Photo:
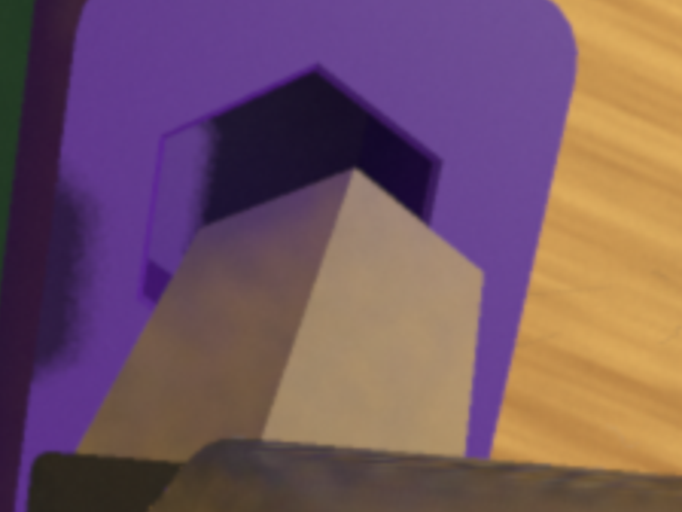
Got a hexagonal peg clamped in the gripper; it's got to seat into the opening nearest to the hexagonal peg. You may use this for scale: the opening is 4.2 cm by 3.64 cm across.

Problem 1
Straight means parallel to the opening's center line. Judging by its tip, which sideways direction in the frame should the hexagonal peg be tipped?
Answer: Left
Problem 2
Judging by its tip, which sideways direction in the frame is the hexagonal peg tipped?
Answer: Right
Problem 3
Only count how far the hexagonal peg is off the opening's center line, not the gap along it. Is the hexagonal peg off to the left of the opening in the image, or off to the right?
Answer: It's off to the left.
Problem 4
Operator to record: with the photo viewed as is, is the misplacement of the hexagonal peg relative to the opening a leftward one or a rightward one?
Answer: Leftward
